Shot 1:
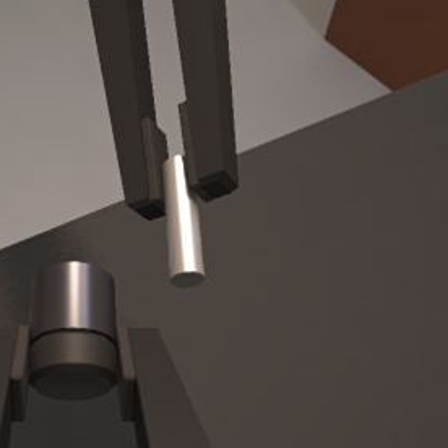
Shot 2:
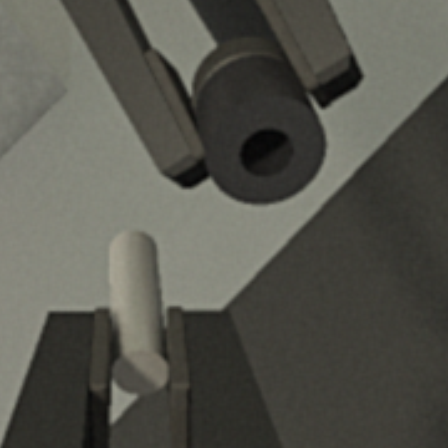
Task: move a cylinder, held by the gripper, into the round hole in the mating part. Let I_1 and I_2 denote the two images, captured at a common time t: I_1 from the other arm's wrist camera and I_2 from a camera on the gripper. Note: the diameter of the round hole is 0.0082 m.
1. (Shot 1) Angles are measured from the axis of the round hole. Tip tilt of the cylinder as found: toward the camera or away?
As found, the tip is tilted 3° away from the camera.
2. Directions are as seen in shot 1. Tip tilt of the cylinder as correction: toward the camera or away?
As correction, the tip should be tilted 3° toward the camera.
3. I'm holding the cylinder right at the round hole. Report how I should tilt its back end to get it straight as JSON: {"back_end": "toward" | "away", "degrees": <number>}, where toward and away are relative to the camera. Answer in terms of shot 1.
{"back_end": "away", "degrees": 3}
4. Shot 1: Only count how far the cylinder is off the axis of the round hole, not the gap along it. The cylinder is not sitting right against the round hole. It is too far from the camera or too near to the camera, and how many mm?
Too far from the camera, by 4.0 mm.
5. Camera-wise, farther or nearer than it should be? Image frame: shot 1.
Farther
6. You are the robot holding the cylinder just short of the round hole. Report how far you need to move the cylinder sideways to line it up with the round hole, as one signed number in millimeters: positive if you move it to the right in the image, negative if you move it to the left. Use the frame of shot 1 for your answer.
-25.2 mm
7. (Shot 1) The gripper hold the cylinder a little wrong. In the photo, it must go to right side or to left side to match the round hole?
Left side
